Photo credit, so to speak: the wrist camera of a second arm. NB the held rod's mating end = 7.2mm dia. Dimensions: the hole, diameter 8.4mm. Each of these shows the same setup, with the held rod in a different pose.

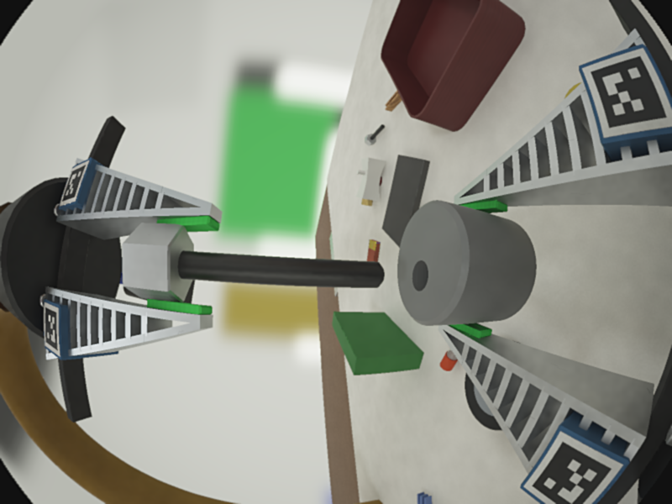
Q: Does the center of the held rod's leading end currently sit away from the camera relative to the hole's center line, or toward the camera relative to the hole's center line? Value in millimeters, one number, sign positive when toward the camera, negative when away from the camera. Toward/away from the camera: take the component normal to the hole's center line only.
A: -4.2

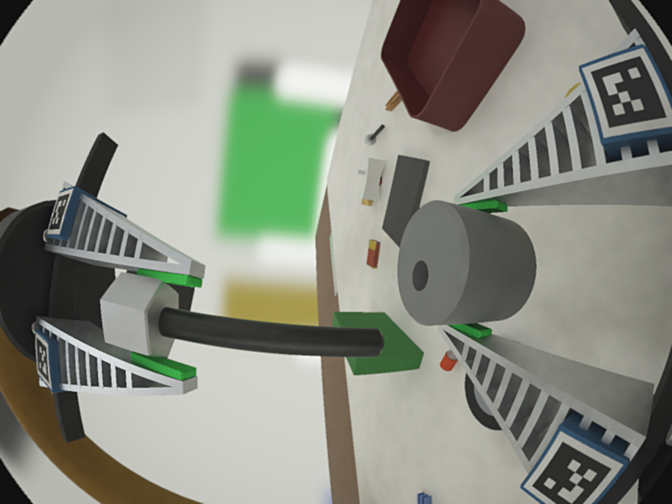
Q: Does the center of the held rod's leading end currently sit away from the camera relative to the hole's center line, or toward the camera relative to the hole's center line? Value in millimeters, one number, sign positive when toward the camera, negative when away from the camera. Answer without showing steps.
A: 1.0

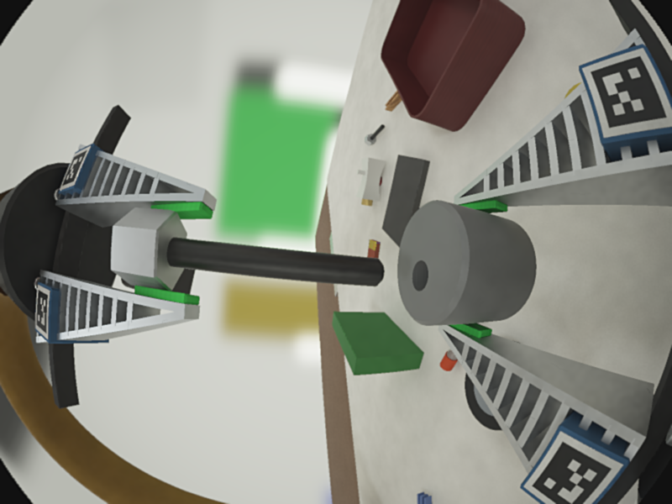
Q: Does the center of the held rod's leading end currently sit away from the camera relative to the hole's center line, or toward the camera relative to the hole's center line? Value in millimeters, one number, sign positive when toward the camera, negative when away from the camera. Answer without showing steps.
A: 0.0
